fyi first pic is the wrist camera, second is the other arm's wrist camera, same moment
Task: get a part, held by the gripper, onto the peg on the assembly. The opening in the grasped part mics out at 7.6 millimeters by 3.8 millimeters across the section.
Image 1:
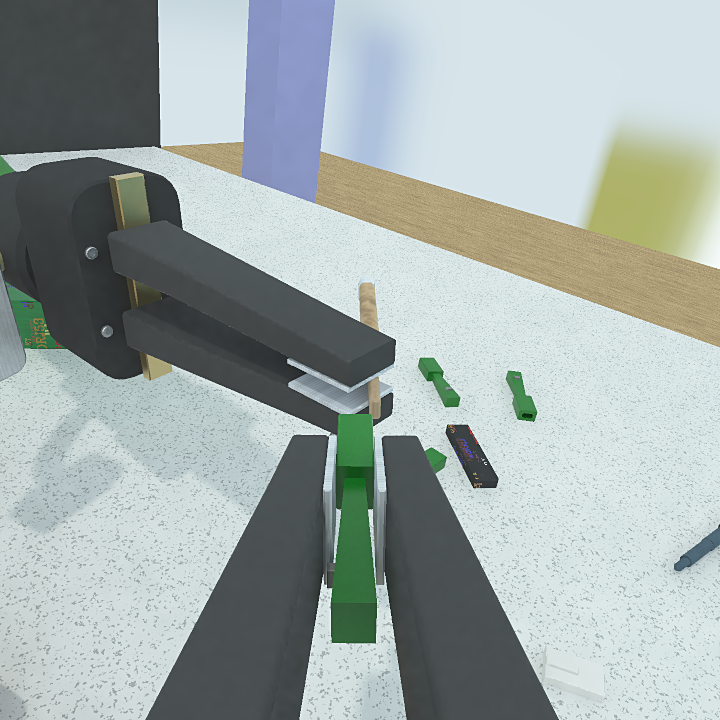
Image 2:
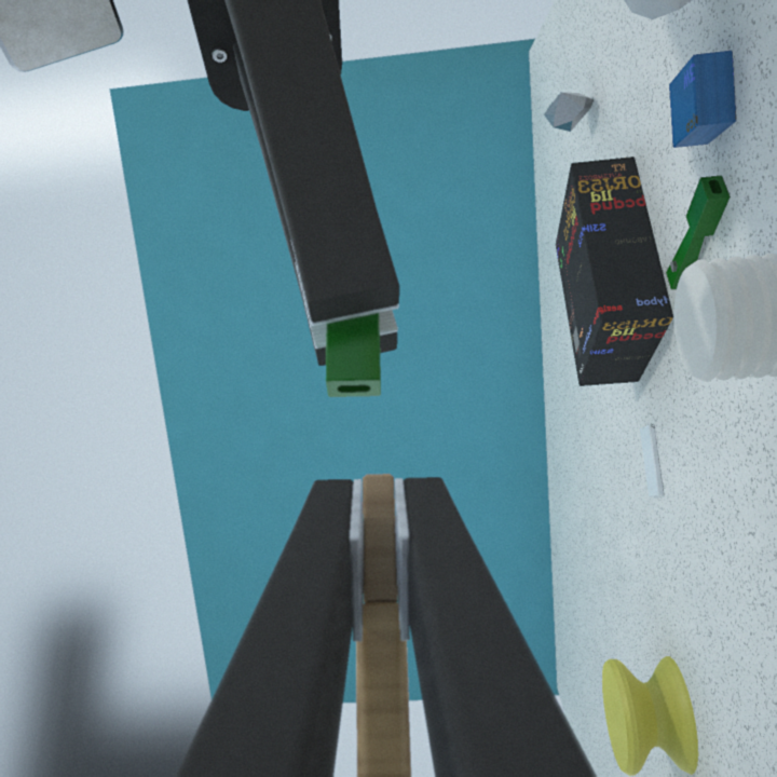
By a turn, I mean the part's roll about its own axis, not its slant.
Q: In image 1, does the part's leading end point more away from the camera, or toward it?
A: Away
